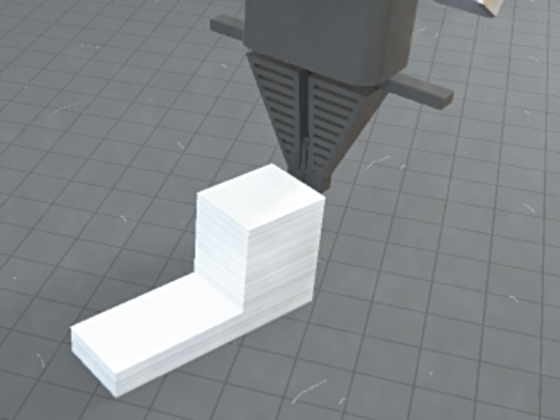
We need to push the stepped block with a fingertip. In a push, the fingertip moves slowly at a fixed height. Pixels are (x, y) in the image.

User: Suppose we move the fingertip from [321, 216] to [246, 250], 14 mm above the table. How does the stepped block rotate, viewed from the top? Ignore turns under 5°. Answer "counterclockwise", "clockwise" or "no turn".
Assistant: counterclockwise
